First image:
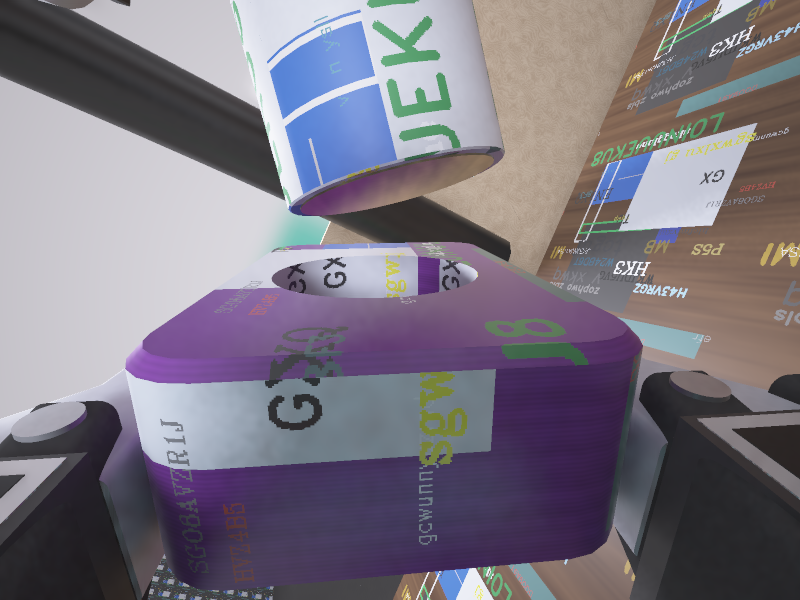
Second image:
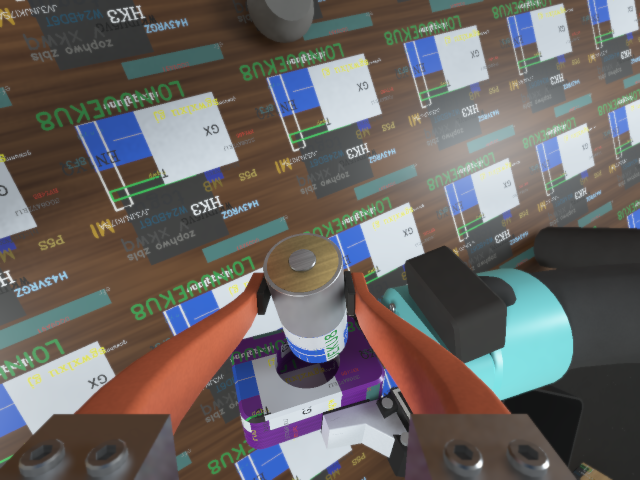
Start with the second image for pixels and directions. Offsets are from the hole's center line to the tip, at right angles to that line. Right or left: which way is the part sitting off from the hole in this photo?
right
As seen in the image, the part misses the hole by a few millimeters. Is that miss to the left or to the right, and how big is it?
To the right, 4.6 mm
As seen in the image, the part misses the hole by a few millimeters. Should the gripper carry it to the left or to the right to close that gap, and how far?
To the left, 4.6 mm
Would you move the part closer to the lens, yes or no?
Yes
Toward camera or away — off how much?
4.2 mm away from the camera.
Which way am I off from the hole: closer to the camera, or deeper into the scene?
Deeper into the scene.
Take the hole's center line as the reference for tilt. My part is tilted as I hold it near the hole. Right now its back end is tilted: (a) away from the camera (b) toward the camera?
b
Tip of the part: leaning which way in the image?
Right
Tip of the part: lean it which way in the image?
Left
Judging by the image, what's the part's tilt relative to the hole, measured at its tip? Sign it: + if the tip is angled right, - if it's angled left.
6°
